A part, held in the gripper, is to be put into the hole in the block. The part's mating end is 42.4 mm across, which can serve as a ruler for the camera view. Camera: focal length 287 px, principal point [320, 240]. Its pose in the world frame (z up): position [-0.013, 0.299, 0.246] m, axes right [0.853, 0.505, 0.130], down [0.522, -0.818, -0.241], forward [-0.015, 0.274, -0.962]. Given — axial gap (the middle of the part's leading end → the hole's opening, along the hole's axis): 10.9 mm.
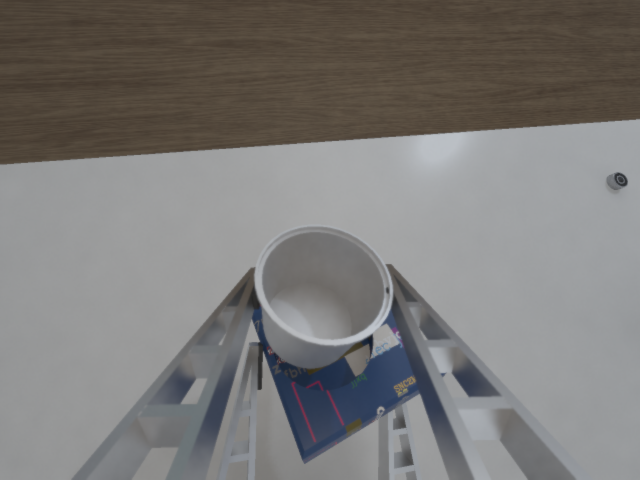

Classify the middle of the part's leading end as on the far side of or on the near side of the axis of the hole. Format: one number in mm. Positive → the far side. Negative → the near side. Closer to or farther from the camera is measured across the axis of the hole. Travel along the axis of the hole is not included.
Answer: +3
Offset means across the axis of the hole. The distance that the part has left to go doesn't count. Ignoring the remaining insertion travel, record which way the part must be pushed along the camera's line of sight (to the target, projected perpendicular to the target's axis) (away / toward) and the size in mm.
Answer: Toward, 3 mm
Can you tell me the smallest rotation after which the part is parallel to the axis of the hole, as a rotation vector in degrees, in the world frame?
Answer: [3, -10, 5]
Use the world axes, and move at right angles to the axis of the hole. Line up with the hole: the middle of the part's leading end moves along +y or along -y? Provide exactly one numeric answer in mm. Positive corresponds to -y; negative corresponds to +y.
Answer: -1
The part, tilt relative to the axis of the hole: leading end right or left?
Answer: left
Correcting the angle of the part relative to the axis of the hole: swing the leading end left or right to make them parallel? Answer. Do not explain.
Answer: right
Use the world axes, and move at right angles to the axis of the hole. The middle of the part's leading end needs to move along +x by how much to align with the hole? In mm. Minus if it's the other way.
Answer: +6
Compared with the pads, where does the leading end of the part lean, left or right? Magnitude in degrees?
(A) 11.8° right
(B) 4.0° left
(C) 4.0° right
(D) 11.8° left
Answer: D
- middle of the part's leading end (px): [309, 321]
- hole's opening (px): [322, 335]
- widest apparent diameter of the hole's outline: 101 px
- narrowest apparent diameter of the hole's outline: 97 px
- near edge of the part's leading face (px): [310, 368]
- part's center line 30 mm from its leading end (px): [321, 288]
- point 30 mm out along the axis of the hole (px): [321, 304]
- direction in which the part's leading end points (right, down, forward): [-0.19, 0.64, 0.75]
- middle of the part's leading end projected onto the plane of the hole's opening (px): [310, 331]
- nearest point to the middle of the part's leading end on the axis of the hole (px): [322, 325]
